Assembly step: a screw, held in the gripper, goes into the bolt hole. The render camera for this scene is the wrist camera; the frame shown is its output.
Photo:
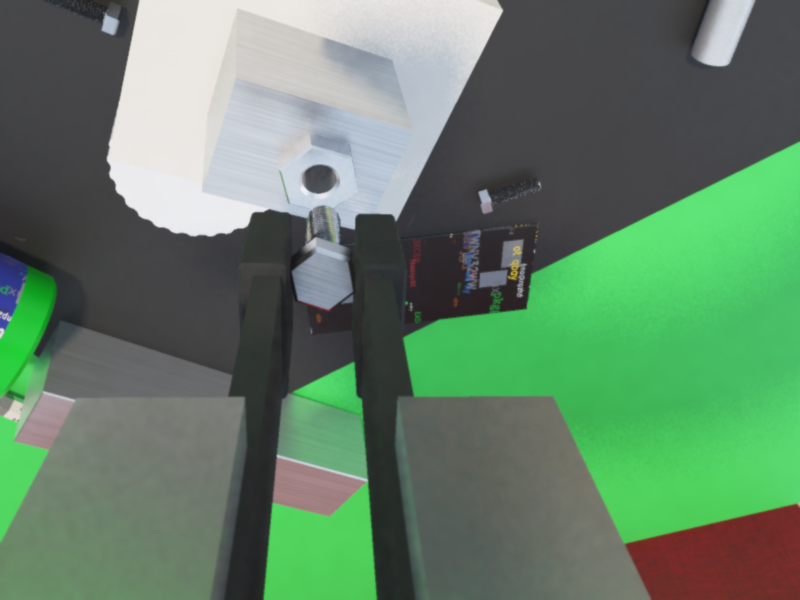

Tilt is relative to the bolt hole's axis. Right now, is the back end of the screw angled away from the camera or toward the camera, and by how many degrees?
Toward the camera, 18 degrees

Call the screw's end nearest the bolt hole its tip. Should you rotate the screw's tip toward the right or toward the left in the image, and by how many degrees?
Toward the left, 3°

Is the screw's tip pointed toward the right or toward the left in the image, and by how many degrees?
Toward the right, 3°

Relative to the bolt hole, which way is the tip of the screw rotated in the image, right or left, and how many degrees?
Right, 3 degrees
